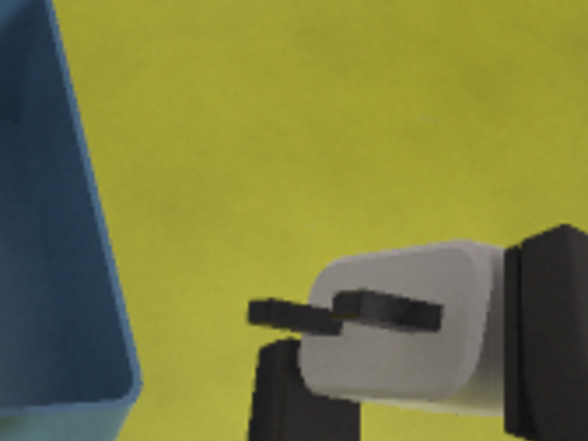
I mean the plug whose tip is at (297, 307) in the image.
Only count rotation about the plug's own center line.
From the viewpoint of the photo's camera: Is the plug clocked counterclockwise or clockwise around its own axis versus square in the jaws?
Clockwise
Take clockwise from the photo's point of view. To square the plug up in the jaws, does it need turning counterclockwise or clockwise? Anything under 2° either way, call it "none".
Counterclockwise
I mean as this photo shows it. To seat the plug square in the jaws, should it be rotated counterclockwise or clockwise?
Counterclockwise
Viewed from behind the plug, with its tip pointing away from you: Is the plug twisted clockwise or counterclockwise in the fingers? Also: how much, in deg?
17° counterclockwise
